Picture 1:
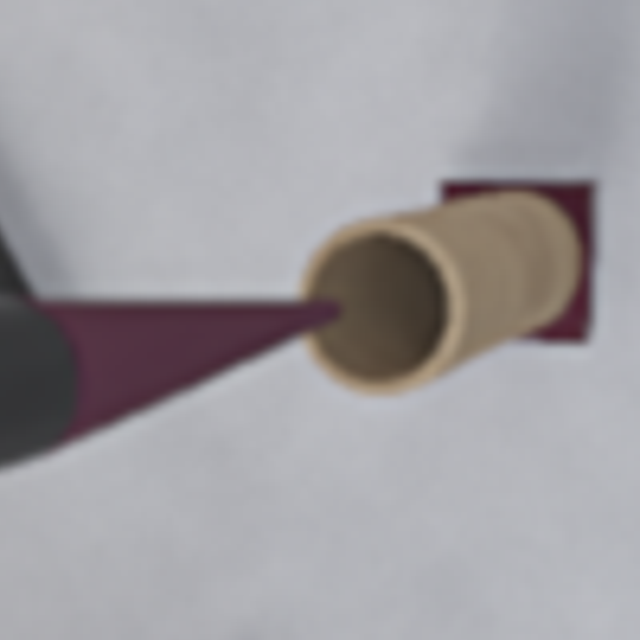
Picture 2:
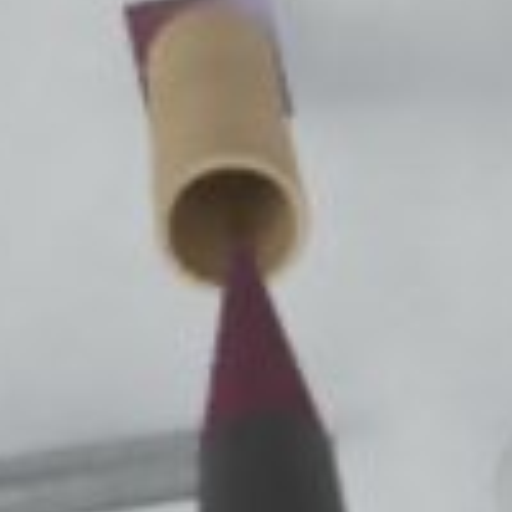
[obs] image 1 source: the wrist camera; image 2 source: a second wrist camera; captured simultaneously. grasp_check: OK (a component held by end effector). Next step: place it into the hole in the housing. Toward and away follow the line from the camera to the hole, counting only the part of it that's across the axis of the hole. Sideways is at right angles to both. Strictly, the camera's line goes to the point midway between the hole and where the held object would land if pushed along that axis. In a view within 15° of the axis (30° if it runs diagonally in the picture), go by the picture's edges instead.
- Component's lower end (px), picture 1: (332, 310)
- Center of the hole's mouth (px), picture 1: (377, 307)
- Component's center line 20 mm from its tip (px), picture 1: (227, 334)
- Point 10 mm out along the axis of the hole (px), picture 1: (342, 319)
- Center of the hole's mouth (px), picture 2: (232, 227)
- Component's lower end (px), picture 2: (239, 245)
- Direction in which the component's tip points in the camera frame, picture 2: [-0.05, -0.23, 0.97]
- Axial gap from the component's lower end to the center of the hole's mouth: 8.4 mm
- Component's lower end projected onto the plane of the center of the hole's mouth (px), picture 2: (234, 213)
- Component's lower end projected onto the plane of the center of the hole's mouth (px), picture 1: (362, 300)
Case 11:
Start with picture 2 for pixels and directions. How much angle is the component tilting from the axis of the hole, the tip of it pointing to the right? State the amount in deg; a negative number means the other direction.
0
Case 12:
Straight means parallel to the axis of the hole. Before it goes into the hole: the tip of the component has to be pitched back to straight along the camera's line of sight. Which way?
Toward the lens
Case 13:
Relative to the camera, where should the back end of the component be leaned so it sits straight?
Away from the camera
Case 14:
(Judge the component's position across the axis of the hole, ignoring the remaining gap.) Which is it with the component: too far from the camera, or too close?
Too close to the camera, 1.7 mm.
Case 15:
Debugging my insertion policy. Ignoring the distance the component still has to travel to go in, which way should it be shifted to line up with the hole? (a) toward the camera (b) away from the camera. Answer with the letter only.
b
